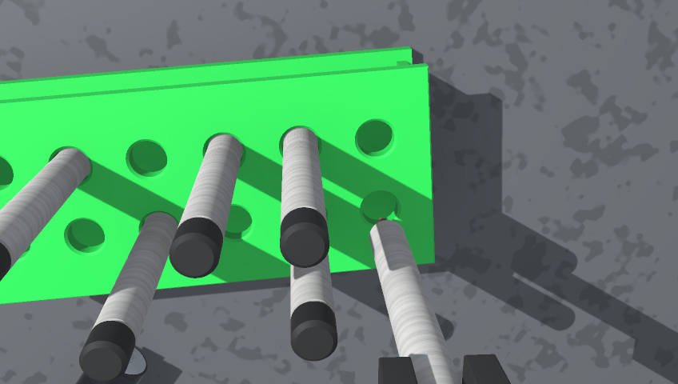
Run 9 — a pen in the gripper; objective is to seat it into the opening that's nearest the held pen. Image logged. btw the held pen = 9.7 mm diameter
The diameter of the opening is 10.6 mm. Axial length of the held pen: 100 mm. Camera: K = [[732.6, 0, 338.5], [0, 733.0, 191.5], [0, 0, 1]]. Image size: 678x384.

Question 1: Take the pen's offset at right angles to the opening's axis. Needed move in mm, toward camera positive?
1.4 mm
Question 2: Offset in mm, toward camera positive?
-1.4 mm
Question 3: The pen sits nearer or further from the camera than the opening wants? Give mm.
Further, 1.4 mm.
